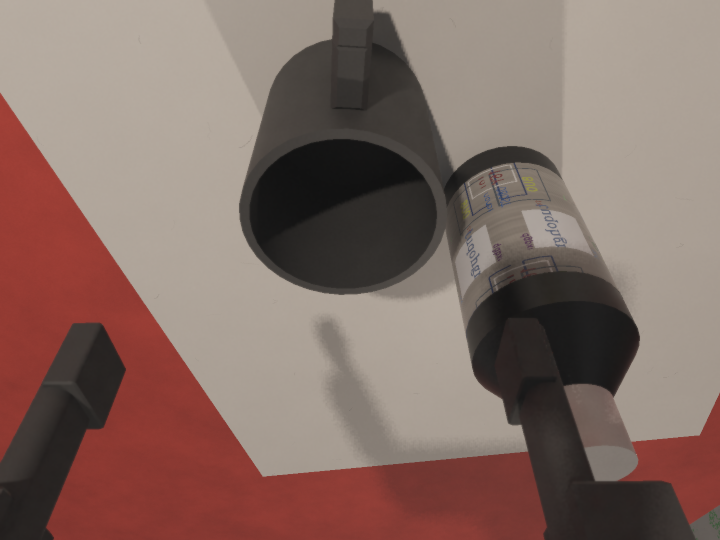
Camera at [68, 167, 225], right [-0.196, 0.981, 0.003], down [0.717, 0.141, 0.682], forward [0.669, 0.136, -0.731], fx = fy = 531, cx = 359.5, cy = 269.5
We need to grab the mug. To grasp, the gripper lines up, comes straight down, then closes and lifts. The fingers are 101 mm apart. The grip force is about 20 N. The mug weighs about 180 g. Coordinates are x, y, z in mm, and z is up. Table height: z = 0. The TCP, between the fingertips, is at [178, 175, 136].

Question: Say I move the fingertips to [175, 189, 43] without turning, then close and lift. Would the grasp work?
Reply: Yes

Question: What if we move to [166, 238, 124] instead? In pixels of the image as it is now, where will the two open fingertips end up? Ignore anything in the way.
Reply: [357, 312] and [717, 308]

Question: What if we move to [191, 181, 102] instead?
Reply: [175, 289] and [482, 286]
